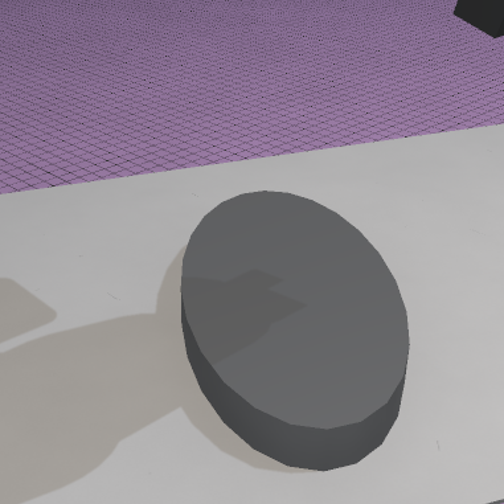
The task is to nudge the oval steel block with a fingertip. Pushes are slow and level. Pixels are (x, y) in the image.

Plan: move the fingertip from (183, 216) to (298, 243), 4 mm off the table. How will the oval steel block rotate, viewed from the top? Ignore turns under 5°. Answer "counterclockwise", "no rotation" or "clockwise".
clockwise
